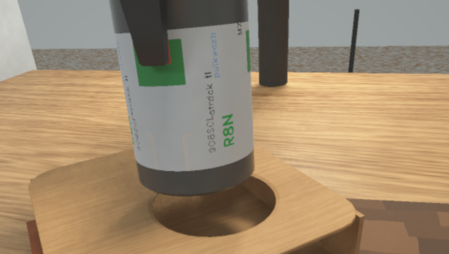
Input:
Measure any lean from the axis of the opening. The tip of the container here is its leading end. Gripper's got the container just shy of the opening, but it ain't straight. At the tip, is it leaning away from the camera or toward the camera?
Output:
Toward

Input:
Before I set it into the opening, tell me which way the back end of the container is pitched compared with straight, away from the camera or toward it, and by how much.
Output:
Away from the camera by 6°

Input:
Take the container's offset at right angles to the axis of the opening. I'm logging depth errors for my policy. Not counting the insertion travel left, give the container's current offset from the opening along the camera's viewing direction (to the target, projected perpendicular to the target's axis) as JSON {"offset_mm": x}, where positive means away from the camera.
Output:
{"offset_mm": 2}

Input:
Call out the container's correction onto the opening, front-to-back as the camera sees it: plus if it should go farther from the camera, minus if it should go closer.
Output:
-2 mm

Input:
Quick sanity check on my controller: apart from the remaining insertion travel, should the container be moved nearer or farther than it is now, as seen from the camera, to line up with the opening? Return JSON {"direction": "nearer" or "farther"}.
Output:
{"direction": "nearer"}

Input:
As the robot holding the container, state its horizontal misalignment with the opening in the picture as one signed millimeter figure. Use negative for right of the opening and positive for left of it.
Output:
+8 mm
